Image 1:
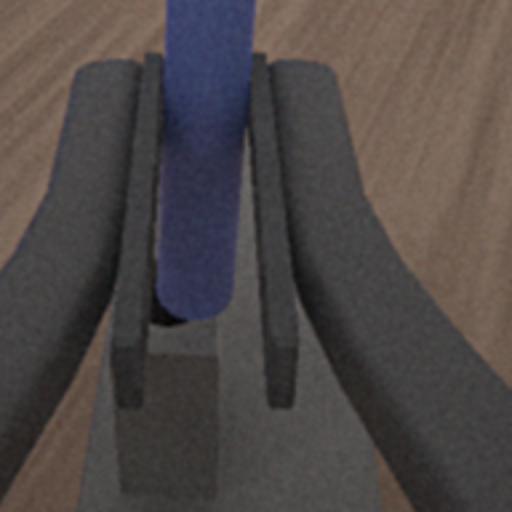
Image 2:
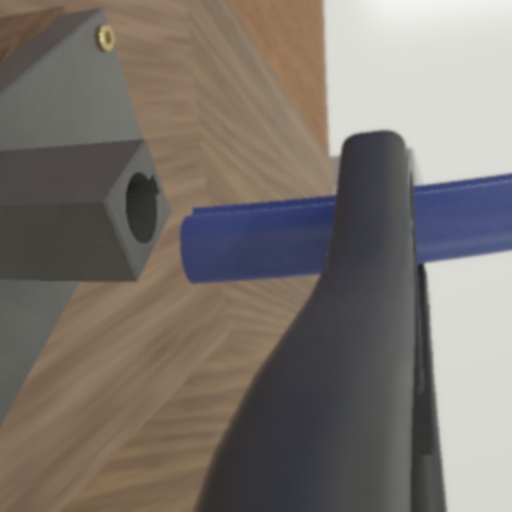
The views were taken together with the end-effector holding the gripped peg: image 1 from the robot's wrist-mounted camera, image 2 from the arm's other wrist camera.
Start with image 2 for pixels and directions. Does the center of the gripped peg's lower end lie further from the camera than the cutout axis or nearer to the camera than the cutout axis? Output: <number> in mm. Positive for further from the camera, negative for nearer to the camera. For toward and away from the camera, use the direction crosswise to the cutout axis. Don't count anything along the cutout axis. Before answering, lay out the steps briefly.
Image 2: tip at (190, 249), cutout at (142, 207)
Image 1: tip at (195, 286), cutout at (169, 290)
Let g be the gap along the axis, d the offset away from image 2's camera, and s the offset downward in image 2
s ≈ 5.9 mm
In image 2 it looks 5.8 mm out along the axis: 0.89 g + 0.45 d - 0.02 s = 5.8
In image 1 it looks 3.0 mm across the axis (right is positive): 0.68 d + 0.74 s = 3.0
Solving: g = 7.7 mm, d = -2.0 mm
So: -2.0
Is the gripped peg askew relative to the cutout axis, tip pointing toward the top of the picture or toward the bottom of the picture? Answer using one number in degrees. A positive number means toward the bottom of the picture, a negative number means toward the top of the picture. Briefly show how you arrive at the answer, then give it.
Tip at (190, 249)
30 mm back along its center line: (423, 227)
If it were straight, that would be at (423, 232)
The difference has a component of 3.4 px toward the top of the picture
At about 8.02 px/mm, that's 3.4 / 8.02 = 0.4 mm
Its tail end leans asin(0.4 / 30) = 1° that way, so its tip points toward the bottom of the picture
So: 1
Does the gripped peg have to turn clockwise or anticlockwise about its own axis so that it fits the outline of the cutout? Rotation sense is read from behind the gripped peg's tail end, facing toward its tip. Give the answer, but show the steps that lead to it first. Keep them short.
Across its tip, its midline runs from (187, 284) to (194, 217)
Matched to the cutout, that would run from (183, 275) to (198, 225)
So it's rolled about 19° anticlockwise
So: clockwise
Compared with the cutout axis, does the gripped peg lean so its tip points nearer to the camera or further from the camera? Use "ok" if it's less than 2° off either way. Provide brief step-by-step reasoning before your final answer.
If it were straight, the gripped peg would be seen about 67° from end-on
It's seen about 72° from end-on
Its tail end leans 72 - 67 = 5° further from the camera, so its tip points nearer to the camera
So: nearer
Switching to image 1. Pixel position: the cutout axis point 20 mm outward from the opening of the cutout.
(165, 172)
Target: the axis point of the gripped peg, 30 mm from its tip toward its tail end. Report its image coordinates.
(207, 67)
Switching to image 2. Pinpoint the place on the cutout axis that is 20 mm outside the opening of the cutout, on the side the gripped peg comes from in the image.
(282, 198)
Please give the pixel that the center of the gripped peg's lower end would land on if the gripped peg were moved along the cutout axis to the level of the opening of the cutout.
(139, 251)
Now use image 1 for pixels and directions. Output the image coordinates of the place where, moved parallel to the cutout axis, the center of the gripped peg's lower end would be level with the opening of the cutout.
(195, 328)
